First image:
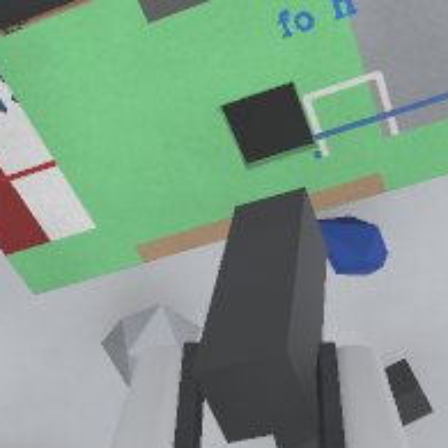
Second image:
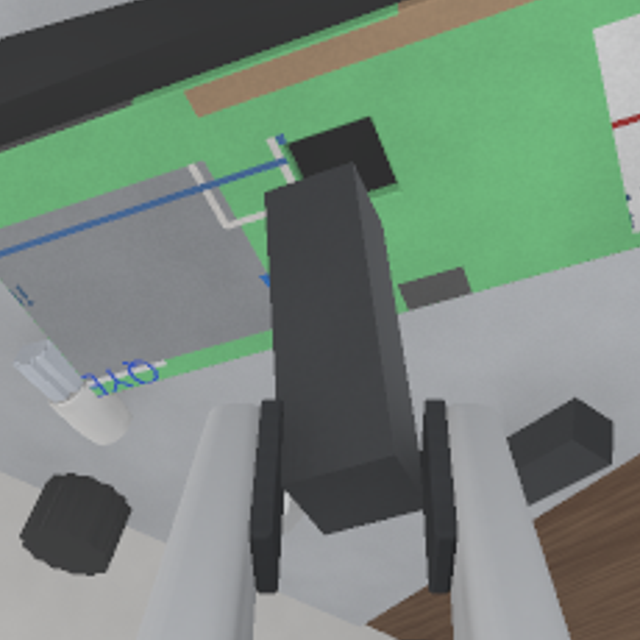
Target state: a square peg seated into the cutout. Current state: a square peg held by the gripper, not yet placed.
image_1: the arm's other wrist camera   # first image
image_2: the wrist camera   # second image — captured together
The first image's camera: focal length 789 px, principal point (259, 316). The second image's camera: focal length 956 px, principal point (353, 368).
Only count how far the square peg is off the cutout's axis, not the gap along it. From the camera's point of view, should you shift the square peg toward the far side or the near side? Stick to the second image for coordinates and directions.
The far side
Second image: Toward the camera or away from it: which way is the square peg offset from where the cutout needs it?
Toward
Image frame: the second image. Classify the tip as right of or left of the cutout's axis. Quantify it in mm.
Left, 2.7 mm
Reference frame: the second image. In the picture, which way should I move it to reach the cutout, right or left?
right
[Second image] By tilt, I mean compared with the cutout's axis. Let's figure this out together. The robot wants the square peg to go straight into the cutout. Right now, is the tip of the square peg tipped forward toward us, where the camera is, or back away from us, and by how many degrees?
Forward toward us, 6.9 degrees.
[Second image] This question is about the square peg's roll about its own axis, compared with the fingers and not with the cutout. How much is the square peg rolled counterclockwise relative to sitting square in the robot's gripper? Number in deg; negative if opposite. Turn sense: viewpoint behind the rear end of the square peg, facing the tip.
+19.8
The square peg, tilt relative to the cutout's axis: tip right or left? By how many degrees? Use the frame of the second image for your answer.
Left, 5.0°
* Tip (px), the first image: (281, 227)
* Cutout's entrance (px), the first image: (268, 128)
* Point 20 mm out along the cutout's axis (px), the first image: (268, 185)
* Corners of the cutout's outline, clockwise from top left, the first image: (218, 107), (292, 82), (316, 149), (246, 171)
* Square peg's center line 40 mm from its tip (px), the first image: (260, 367)
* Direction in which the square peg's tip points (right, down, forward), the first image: [0.10, -0.58, 0.81]
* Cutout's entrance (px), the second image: (342, 169)
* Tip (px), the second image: (325, 209)
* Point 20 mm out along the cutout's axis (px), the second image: (343, 246)
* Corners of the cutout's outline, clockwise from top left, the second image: (283, 146), (370, 117), (400, 191), (317, 217)
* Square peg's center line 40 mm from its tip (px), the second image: (351, 446)
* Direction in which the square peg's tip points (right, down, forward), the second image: [-0.10, -0.79, 0.60]
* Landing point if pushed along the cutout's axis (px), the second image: (326, 127)
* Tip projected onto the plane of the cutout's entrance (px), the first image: (280, 164)
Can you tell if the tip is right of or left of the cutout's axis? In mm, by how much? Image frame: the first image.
Right, 2.4 mm
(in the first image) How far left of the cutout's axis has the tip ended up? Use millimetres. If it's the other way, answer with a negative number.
-2.4
